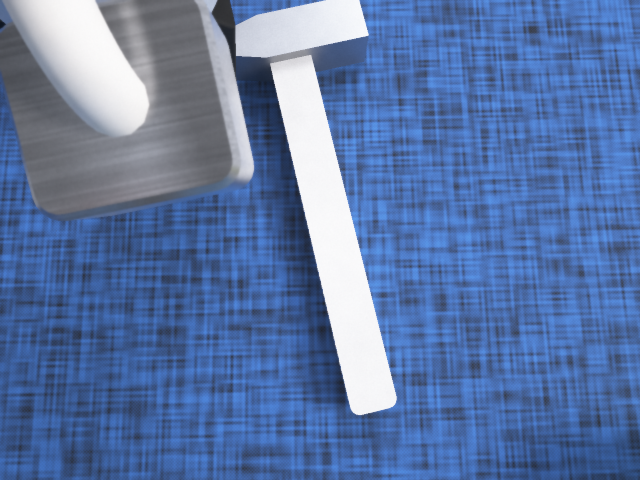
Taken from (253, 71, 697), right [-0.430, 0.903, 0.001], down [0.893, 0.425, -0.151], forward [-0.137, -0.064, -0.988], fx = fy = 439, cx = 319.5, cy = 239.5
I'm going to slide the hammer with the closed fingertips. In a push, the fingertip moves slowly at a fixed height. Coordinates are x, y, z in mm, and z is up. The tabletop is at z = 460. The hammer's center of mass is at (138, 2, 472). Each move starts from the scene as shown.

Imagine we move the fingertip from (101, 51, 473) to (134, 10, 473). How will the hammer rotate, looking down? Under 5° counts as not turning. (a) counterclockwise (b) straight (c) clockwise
b

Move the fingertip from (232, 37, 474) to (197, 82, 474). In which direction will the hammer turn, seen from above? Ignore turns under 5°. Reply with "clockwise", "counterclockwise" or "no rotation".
counterclockwise

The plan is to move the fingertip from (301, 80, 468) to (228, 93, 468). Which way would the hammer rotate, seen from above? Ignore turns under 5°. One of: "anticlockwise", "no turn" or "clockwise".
anticlockwise

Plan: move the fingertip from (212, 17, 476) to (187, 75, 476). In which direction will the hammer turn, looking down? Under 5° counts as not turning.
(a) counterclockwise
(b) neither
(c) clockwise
a

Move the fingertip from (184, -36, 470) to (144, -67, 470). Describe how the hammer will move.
It slides, and turns clockwise by about 30° (seen from above).

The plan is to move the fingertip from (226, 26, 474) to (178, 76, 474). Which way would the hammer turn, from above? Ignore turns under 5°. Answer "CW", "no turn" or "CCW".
CCW

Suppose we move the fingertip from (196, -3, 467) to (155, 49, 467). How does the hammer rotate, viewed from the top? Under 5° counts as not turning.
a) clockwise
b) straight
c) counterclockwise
c

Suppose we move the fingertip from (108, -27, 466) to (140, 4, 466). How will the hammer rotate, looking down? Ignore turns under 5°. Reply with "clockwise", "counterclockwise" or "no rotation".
no rotation

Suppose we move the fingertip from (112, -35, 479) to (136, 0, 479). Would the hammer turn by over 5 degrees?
No.

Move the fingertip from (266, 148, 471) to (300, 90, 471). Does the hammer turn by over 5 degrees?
Yes

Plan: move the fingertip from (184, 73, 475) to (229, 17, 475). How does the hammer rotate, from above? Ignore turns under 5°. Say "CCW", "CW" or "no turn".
CW
